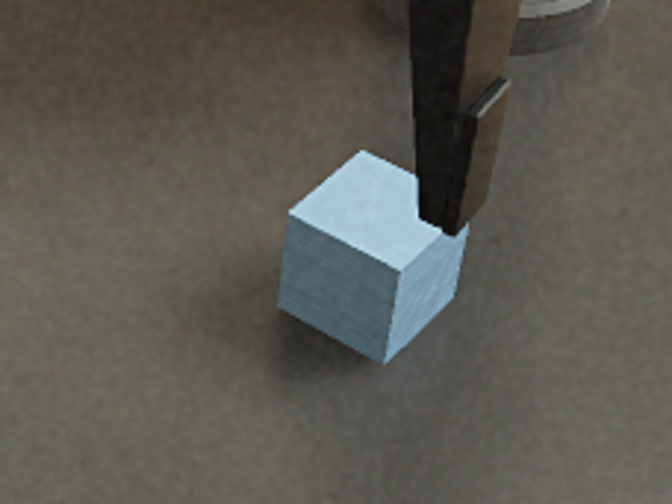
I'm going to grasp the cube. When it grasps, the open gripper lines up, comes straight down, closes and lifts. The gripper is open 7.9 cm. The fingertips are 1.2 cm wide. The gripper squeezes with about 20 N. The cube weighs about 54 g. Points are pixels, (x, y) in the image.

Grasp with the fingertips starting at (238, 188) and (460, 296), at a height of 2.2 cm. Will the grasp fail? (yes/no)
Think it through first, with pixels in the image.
Way in: clear.
The fingers overlap it by 1.7 cm from their tips.
Width at the pads: 3.9 cm
Once gripped, the pads press on it head-on.
Weight: about 54 g
Center of mass: (372, 256), 0.2 cm horizontally from the middle of where it's gripped
The pads can hold that.
Answer: no
